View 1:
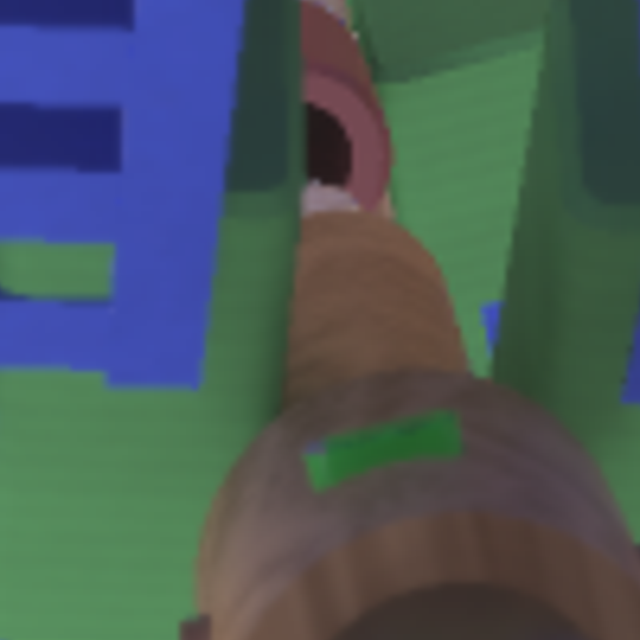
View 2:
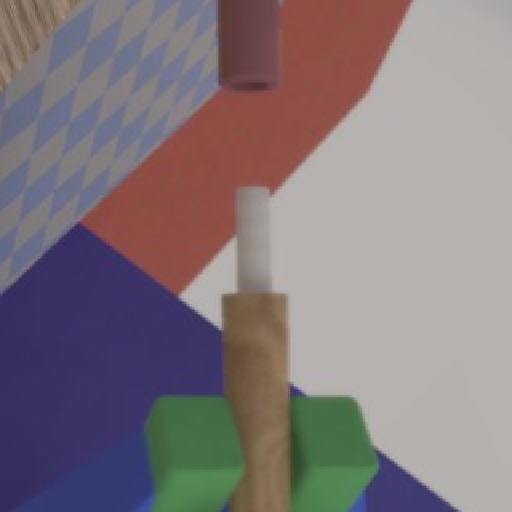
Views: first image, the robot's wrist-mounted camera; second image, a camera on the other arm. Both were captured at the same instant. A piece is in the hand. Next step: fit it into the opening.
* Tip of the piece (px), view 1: [314, 237]
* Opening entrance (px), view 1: [293, 159]
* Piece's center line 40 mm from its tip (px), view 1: [411, 579]
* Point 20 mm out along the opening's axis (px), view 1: [329, 291]
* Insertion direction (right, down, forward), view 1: [0.00, -0.36, 0.93]
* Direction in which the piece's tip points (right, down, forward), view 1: [0.00, -0.36, 0.93]
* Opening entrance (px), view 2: [249, 86]
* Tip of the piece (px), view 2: [252, 189]
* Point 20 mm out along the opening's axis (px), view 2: [253, 262]
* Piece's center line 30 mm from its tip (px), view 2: [258, 470]
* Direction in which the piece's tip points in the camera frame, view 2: [0.00, -0.97, 0.24]
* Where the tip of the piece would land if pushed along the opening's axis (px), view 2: [250, 86]
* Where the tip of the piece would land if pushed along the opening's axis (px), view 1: [293, 162]
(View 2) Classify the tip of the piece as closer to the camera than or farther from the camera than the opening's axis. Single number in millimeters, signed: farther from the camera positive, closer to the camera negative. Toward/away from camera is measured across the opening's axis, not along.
-0.1
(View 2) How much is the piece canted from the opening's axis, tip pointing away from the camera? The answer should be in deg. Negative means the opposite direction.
0
